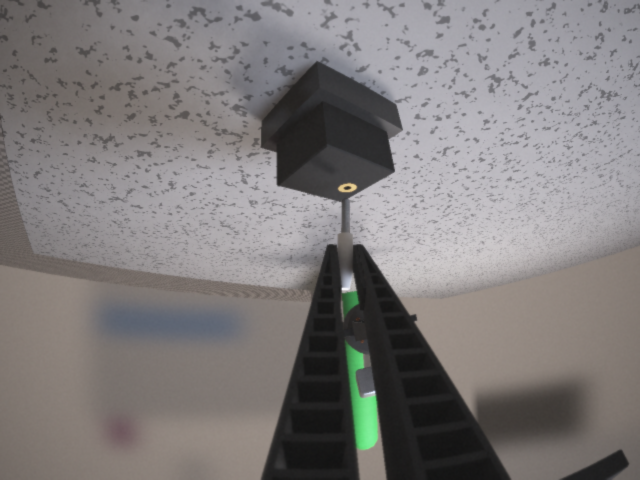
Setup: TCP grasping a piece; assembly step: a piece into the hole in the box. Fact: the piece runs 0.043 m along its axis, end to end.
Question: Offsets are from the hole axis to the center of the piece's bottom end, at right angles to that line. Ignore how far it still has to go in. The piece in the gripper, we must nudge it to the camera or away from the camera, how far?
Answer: Away from the camera, 9.0 mm.

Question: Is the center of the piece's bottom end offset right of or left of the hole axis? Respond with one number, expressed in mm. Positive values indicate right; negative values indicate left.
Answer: -1.4

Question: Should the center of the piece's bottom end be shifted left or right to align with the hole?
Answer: right

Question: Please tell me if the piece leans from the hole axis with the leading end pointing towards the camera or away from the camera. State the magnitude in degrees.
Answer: away, 2°

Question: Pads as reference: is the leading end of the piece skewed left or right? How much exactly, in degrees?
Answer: right, 3°

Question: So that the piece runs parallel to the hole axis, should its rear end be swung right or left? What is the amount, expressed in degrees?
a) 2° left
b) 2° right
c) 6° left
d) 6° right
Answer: d

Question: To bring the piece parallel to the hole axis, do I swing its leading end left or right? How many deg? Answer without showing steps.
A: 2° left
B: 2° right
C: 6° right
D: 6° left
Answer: D

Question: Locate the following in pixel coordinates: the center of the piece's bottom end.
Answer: (345, 199)

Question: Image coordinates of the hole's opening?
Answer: (347, 187)

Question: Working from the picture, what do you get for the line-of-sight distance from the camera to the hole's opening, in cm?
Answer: 16.8 cm

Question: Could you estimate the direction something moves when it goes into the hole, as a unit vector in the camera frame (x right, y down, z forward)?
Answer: [-0.06, -0.95, 0.32]

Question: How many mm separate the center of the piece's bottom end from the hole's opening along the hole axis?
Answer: 10.7 mm

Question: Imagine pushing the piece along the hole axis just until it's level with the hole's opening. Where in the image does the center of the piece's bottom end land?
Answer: (343, 180)

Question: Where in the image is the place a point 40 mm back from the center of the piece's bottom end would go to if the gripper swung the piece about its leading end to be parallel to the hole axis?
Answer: (354, 282)
